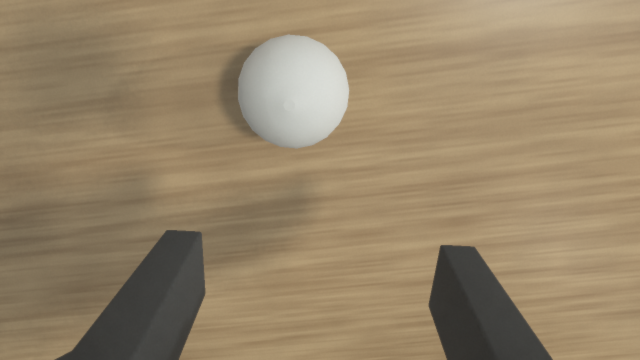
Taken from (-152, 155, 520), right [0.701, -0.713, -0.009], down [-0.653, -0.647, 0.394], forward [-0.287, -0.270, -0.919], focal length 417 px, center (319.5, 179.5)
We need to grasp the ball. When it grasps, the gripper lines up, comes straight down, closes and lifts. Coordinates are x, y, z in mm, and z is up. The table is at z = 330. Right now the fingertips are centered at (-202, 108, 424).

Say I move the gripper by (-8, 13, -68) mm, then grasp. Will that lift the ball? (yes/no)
no
